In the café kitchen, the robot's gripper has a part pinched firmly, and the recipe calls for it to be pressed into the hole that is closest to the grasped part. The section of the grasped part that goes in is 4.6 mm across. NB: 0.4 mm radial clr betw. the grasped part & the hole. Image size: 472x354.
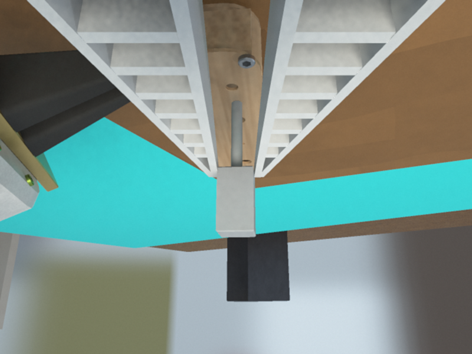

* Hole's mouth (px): (231, 87)
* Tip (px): (236, 102)
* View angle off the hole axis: 58°
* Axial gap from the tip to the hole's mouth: 7.7 mm
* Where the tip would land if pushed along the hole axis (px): (236, 86)
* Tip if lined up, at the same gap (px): (231, 103)
